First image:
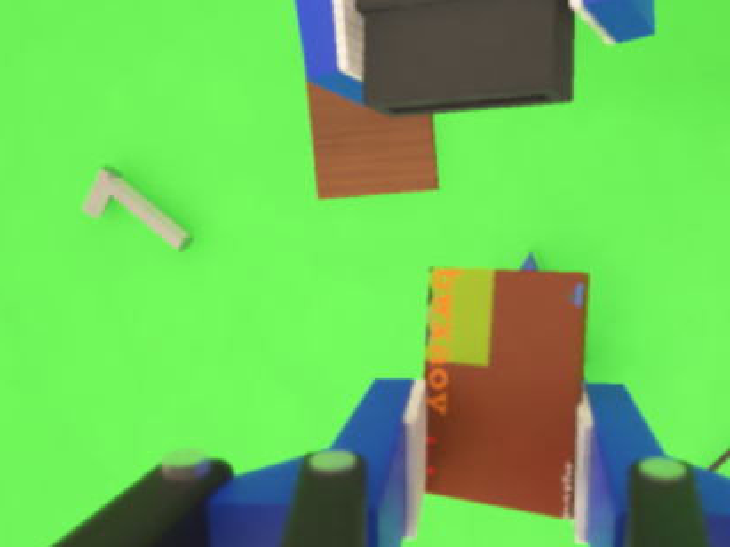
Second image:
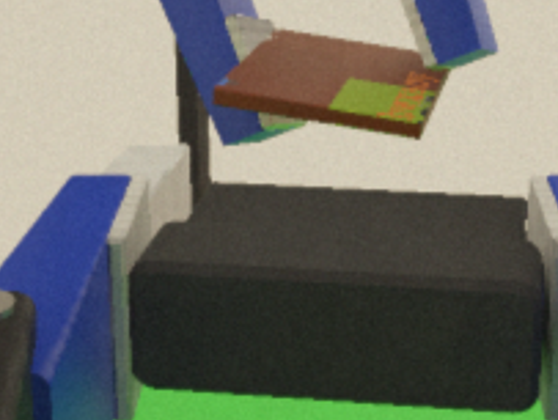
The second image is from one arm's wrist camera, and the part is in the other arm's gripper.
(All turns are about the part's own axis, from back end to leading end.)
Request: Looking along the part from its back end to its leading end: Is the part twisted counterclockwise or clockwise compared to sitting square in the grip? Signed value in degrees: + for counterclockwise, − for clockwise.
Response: +30
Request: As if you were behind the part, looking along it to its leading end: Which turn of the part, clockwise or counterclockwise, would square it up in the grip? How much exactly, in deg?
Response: clockwise, 30 degrees
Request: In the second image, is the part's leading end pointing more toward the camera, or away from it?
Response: toward
